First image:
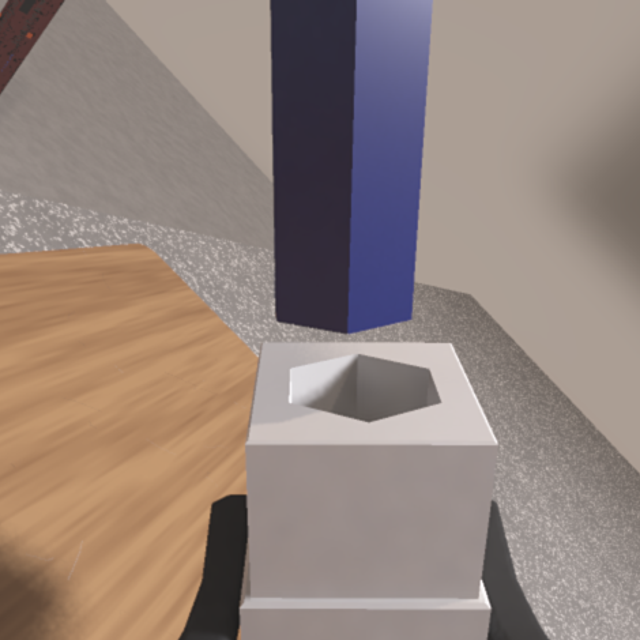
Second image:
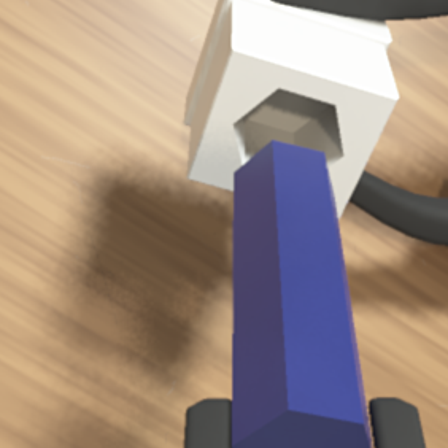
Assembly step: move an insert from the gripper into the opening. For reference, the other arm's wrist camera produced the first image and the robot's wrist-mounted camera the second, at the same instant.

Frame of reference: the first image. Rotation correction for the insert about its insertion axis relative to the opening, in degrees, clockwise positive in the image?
+2.9

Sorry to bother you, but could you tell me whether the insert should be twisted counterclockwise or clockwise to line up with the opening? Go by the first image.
Clockwise

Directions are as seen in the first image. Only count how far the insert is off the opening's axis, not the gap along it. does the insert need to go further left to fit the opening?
no
